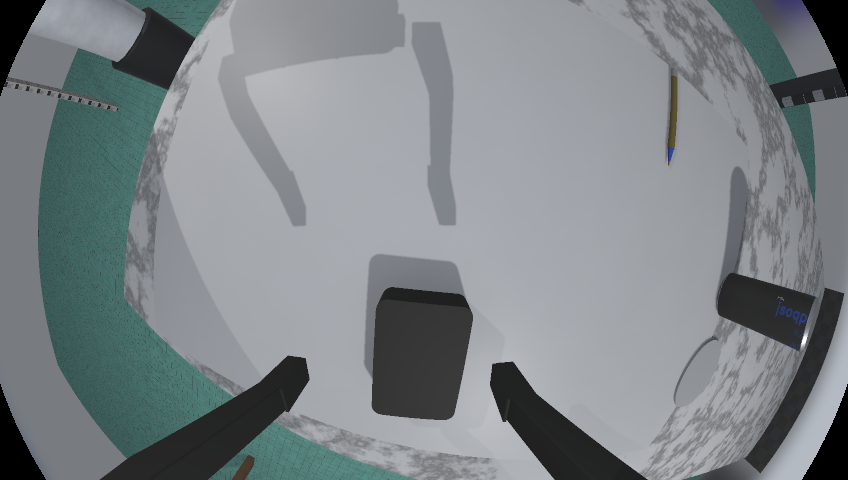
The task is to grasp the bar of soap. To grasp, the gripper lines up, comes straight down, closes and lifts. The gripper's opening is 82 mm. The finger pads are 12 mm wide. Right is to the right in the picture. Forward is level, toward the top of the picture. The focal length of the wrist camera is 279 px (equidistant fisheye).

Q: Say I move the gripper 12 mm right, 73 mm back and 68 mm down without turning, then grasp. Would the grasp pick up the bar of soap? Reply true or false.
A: false

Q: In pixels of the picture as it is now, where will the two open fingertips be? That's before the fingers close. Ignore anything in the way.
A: [371, 401] and [478, 401]

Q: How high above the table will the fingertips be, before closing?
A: 7 mm
